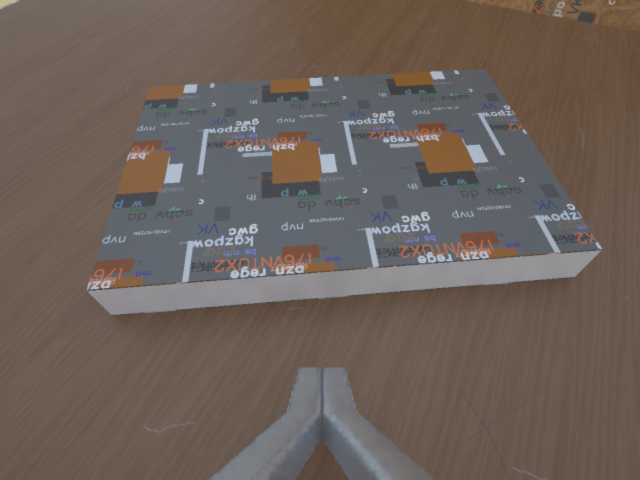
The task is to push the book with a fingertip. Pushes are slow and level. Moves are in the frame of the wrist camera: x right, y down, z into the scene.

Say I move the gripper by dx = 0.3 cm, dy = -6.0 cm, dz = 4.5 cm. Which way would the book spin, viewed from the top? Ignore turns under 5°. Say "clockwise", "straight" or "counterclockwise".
straight

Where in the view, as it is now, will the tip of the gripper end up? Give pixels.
(328, 221)

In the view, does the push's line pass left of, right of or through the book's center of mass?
Through it
